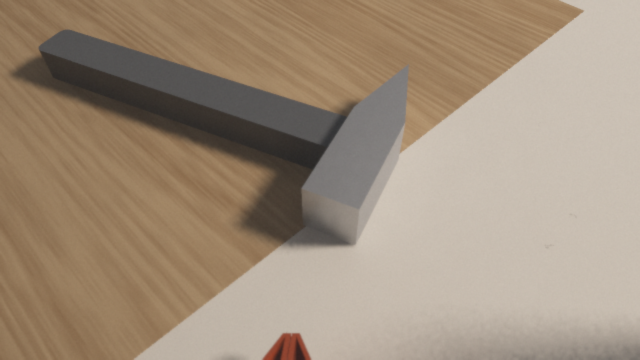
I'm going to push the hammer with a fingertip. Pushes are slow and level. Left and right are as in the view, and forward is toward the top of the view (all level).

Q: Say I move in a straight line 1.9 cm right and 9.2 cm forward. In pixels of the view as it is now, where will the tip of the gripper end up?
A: (340, 145)

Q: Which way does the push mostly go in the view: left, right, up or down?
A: up

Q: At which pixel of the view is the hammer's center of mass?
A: (342, 148)

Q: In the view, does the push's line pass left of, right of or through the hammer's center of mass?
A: Through it

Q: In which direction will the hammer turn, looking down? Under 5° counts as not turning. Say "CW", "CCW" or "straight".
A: straight
